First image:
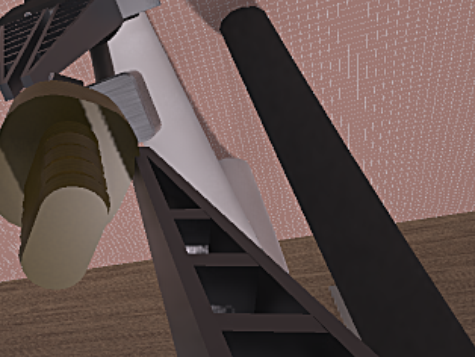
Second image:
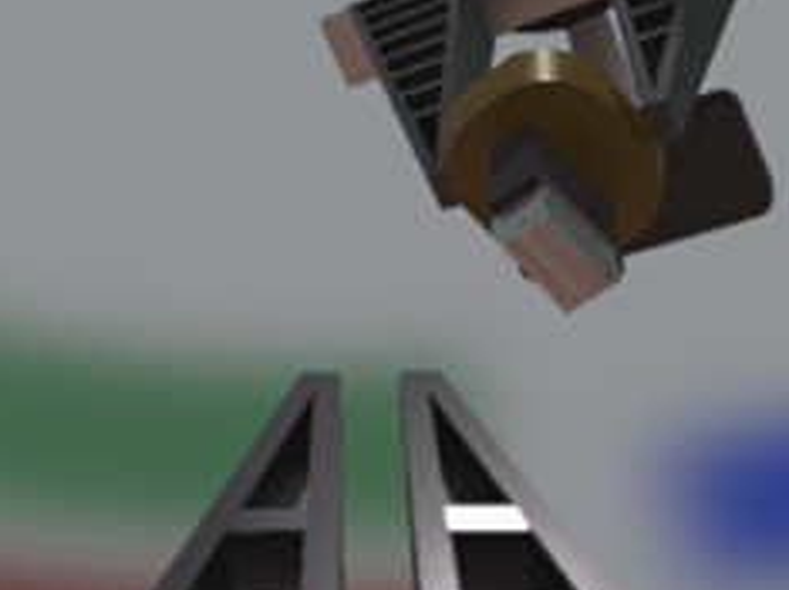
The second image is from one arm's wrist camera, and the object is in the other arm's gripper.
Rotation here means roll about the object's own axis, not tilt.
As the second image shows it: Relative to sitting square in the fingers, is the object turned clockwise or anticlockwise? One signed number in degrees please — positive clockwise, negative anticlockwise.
-20
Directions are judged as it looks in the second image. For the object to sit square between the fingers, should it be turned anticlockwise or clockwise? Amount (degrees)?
20 degrees clockwise
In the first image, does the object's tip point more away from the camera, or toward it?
Away
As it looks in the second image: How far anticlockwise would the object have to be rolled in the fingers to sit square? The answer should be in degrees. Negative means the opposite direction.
-20
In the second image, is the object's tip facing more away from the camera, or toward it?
Toward
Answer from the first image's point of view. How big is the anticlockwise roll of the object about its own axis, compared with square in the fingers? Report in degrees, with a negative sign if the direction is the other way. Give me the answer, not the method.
-20
